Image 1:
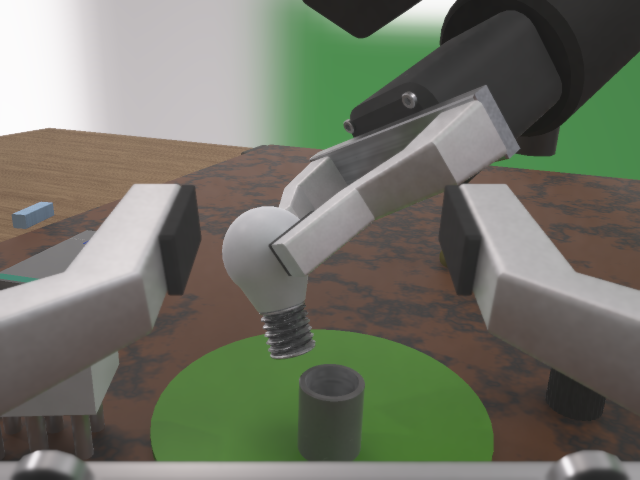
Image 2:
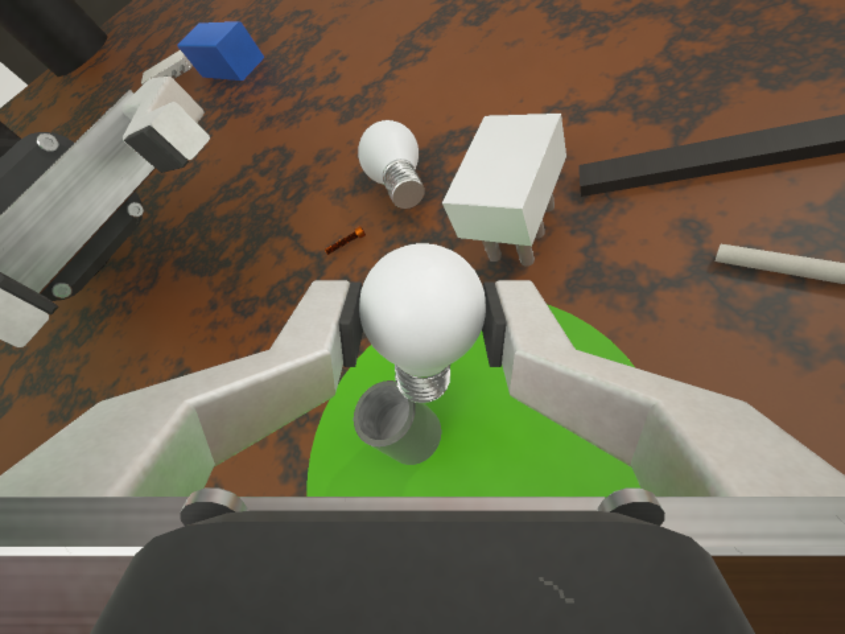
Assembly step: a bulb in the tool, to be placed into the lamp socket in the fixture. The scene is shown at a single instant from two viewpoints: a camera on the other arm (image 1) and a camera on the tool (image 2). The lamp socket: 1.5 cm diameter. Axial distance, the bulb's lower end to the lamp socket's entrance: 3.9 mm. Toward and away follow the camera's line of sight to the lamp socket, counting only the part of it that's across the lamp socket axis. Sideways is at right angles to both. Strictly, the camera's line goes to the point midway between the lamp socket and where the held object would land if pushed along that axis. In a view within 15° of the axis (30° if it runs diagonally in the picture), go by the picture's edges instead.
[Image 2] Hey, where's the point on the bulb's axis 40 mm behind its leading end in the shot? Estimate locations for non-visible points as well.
[422, 273]
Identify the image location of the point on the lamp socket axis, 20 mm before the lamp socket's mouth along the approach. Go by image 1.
[334, 315]
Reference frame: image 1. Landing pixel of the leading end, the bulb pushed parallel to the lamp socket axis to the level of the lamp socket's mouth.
[293, 363]
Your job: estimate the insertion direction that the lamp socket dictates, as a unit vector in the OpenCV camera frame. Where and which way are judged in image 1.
[-0.03, 0.94, 0.33]
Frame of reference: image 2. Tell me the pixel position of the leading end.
[422, 380]
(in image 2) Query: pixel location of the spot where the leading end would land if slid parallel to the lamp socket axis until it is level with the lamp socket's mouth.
[427, 386]
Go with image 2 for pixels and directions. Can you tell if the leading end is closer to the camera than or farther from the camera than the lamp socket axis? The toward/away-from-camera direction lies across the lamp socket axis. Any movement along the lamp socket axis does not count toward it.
closer
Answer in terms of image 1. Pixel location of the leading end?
[293, 351]
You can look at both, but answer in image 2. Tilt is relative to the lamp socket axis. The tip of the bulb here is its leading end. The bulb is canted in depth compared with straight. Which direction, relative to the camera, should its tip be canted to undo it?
Toward the camera
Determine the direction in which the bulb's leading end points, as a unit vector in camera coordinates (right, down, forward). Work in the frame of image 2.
[0.00, 0.60, 0.80]
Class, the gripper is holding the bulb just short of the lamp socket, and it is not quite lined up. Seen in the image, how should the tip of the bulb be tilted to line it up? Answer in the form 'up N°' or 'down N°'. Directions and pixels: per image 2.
up 19°
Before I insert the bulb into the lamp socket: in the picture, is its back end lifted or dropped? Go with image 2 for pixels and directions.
Lifted
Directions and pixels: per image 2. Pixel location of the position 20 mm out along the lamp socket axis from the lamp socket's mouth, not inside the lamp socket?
[346, 384]
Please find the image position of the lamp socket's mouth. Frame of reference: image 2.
[383, 412]
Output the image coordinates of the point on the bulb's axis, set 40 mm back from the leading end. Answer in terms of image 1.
[259, 217]
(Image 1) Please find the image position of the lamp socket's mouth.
[331, 380]
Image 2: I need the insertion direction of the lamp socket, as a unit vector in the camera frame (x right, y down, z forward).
[0.36, 0.47, 0.81]
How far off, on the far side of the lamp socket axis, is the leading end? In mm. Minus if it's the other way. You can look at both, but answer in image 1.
8.3
